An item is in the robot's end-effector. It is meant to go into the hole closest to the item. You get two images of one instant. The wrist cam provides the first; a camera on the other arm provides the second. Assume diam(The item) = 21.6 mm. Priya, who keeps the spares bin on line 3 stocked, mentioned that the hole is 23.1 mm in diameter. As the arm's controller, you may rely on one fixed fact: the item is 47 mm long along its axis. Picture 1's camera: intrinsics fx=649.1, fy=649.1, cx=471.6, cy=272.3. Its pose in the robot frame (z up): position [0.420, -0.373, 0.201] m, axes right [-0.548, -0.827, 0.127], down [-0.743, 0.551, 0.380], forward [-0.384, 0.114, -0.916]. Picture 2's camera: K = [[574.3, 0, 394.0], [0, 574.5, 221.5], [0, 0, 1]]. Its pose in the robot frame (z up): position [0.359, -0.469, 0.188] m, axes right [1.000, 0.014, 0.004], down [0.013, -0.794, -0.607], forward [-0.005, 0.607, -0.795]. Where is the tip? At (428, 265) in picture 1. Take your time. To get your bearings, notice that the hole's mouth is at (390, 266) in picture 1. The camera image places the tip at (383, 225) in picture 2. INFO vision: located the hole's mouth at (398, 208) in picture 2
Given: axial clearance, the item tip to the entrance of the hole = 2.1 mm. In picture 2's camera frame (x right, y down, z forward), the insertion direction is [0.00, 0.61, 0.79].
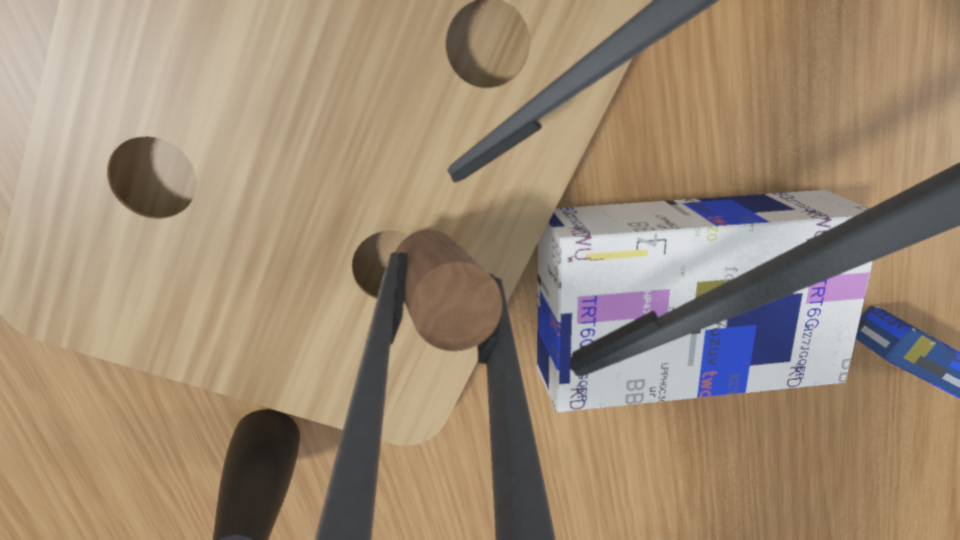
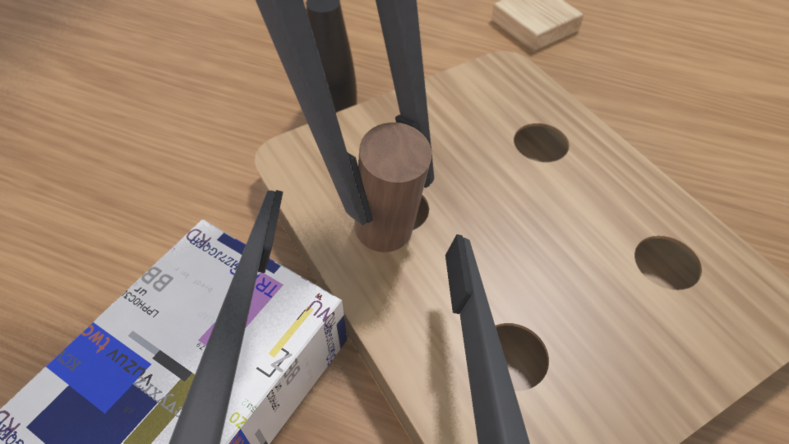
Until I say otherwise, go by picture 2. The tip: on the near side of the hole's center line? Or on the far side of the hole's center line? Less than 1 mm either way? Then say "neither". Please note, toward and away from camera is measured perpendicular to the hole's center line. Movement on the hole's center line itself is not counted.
near side
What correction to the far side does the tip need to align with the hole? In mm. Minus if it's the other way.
10
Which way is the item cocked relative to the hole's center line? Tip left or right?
left
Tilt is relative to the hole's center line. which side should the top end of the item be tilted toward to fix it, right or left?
left
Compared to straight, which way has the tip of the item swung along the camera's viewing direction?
Away from the camera
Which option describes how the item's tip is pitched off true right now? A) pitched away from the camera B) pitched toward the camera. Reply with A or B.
A
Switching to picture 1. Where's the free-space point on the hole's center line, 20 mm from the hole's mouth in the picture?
(391, 293)
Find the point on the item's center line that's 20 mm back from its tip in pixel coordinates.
(438, 280)
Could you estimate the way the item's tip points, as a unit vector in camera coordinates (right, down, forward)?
[-0.21, -0.22, 0.95]
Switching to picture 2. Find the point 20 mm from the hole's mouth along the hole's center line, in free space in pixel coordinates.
(399, 173)
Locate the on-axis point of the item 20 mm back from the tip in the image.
(388, 198)
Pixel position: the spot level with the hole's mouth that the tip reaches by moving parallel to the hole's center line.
(383, 229)
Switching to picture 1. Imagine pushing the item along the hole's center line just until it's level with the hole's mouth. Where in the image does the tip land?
(427, 262)
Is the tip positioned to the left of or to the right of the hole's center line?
right
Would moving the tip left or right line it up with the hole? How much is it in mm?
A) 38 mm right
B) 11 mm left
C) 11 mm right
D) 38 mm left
B
